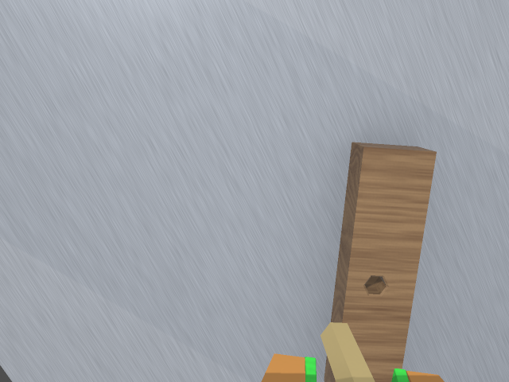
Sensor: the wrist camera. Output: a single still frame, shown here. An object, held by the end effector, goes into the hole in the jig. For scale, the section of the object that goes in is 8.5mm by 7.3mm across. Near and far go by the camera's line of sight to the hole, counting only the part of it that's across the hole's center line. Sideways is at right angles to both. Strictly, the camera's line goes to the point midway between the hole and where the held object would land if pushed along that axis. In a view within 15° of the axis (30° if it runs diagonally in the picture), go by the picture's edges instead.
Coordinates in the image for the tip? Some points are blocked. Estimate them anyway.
[336, 335]
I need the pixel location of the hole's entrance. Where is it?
[376, 286]
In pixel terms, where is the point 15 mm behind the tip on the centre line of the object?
[352, 373]
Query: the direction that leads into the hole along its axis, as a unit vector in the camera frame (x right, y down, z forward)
[-0.04, -0.21, 0.98]
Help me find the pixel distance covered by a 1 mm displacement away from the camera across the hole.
2.2
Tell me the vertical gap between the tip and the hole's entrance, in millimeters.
64.2 mm
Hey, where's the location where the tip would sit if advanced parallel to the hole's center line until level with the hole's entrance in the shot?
[300, 246]
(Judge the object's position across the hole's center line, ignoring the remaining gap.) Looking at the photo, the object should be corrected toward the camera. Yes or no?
No
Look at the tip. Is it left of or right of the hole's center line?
Left
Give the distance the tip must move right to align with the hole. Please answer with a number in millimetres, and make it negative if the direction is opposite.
+18.2
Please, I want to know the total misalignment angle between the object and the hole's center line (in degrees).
0.0°
